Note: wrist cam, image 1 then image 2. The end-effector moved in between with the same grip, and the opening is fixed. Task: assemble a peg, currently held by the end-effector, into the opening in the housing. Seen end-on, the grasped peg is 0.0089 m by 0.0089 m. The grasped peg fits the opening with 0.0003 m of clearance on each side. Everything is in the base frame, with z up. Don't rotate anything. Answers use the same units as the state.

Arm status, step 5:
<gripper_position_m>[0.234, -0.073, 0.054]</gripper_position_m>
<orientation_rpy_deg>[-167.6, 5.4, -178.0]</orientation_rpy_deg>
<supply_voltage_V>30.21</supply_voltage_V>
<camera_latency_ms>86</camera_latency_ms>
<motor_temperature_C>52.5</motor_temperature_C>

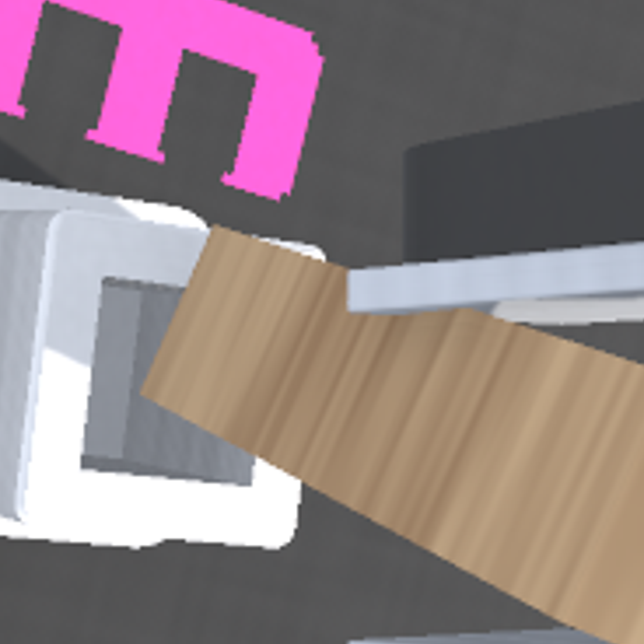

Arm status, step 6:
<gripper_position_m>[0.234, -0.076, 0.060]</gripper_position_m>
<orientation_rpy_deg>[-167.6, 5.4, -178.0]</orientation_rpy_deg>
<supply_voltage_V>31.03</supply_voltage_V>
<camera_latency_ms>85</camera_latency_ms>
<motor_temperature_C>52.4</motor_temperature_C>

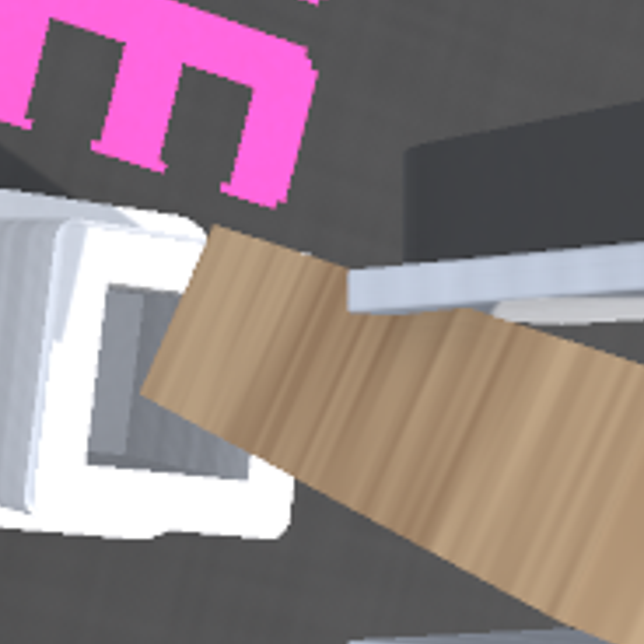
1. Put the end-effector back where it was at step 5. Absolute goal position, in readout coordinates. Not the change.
[0.234, -0.073, 0.054]
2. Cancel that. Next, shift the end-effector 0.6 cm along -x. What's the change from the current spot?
[-0.006, 0.000, 0.000]
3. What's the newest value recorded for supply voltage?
31.03 V
